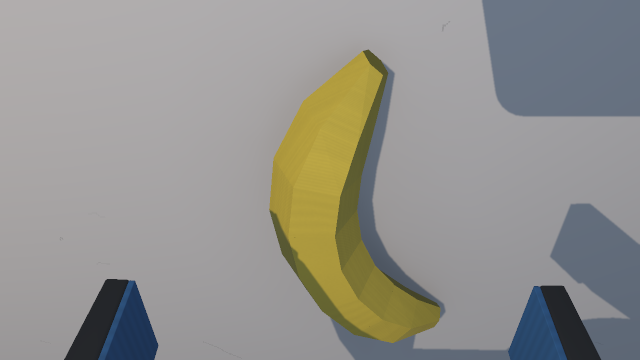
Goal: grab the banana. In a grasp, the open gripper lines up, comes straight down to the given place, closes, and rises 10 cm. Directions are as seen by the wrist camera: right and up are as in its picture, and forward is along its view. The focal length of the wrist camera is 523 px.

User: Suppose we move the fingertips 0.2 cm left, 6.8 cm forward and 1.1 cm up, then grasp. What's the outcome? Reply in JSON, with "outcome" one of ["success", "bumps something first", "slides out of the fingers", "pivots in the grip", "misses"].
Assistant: {"outcome": "success"}
